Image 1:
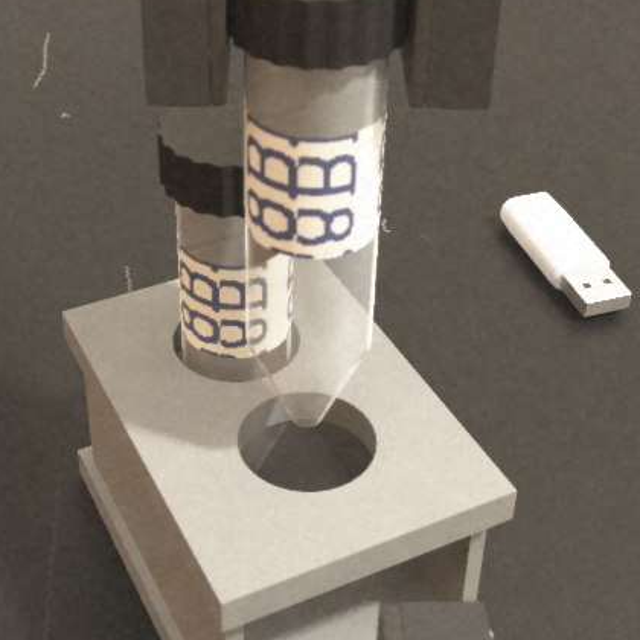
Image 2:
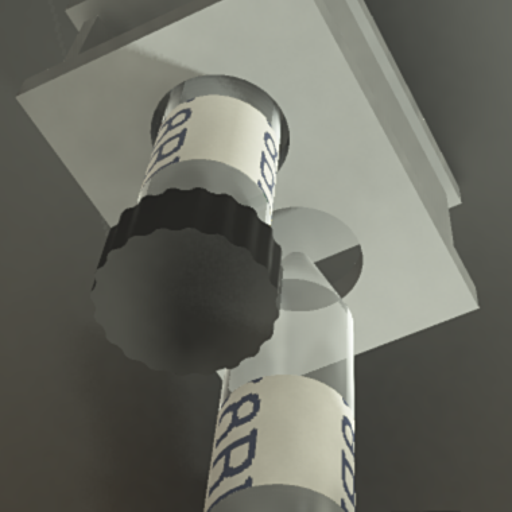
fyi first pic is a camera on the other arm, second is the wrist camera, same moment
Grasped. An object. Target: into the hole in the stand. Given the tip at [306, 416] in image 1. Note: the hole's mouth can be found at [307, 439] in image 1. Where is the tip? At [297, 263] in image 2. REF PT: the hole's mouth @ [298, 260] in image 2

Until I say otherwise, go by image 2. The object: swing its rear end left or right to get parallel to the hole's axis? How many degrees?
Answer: 0.0°
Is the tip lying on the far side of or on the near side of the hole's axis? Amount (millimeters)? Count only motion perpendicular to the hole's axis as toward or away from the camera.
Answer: 2 mm to the near side
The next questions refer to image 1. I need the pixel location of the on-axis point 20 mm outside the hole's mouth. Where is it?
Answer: [309, 347]
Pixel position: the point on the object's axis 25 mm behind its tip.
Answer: [309, 297]
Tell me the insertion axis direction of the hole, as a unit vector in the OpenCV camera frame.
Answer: [-0.01, 0.82, 0.57]
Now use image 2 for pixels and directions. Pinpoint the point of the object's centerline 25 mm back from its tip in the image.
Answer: [290, 358]
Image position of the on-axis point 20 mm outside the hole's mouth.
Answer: [293, 333]
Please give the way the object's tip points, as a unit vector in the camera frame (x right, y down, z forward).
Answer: [-0.02, -0.53, 0.85]
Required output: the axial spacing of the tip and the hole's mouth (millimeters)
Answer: 3
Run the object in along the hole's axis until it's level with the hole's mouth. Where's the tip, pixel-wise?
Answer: [297, 252]
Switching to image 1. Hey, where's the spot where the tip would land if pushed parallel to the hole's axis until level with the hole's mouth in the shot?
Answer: [306, 431]
